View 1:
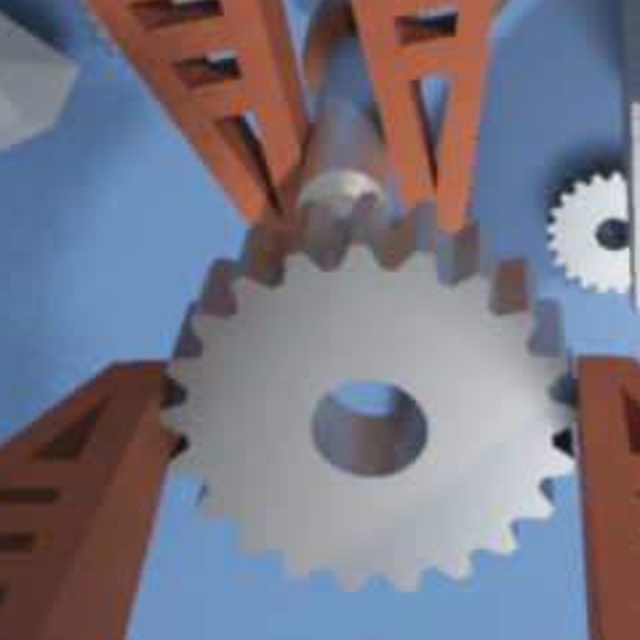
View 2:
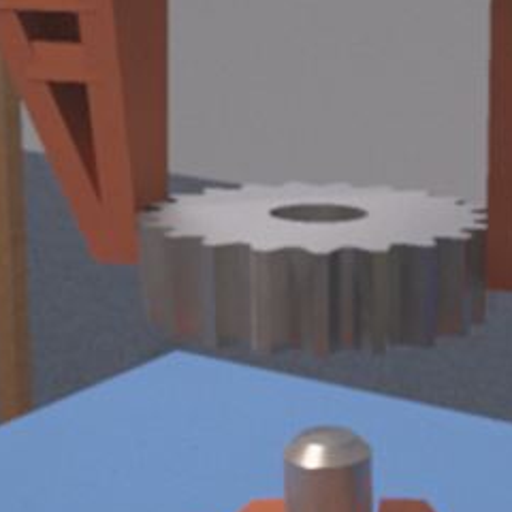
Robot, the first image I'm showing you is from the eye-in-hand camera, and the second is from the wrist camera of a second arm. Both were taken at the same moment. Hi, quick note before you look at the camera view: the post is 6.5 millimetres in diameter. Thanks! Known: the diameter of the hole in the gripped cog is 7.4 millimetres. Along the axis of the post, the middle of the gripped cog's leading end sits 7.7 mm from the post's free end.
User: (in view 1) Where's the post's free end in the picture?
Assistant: [341, 219]
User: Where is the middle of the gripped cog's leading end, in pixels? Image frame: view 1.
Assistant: [377, 369]
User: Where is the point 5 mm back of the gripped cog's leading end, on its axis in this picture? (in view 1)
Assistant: [371, 411]
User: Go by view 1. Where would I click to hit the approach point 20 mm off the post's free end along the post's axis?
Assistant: [320, 377]
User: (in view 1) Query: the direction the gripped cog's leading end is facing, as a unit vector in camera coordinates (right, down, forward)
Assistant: [0.01, -0.46, 0.89]
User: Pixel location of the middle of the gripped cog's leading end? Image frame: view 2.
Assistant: [319, 305]
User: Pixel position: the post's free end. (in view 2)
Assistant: [326, 435]
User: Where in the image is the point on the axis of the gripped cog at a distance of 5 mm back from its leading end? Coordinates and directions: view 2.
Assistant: [319, 240]
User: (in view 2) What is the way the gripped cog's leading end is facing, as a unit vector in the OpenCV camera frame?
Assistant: [-0.03, 0.94, 0.33]
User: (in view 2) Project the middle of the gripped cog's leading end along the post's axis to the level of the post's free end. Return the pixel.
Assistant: [322, 400]
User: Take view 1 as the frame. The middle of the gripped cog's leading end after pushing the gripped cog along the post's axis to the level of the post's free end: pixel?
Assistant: [381, 311]
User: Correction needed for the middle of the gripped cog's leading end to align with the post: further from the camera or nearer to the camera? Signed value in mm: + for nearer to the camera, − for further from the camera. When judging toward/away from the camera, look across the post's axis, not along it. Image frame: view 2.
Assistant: 7.7
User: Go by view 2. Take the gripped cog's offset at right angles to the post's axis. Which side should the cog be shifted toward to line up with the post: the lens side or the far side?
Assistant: the lens side
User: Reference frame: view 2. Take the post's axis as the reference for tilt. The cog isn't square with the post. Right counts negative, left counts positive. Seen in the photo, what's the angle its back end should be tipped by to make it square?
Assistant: 2°
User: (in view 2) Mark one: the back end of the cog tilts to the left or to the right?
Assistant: right
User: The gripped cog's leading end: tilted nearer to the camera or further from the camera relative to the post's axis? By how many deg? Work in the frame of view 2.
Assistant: further, 1°
